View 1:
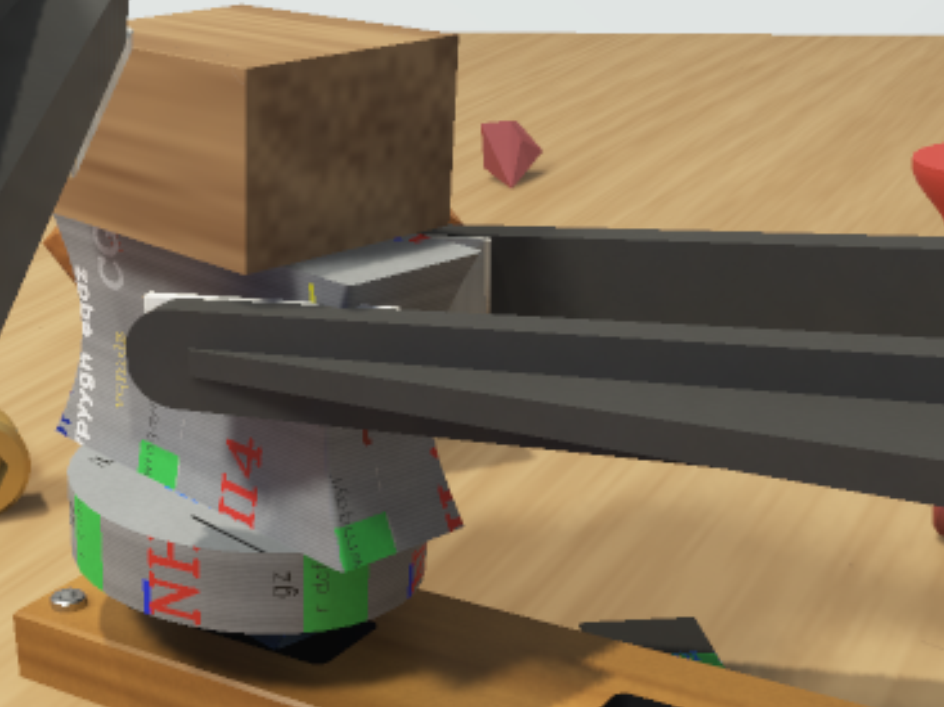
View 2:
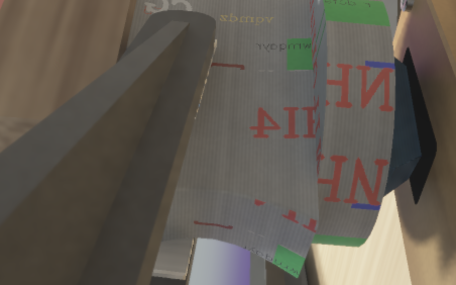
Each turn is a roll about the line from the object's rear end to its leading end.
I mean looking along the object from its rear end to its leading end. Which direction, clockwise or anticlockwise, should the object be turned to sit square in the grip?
Anticlockwise
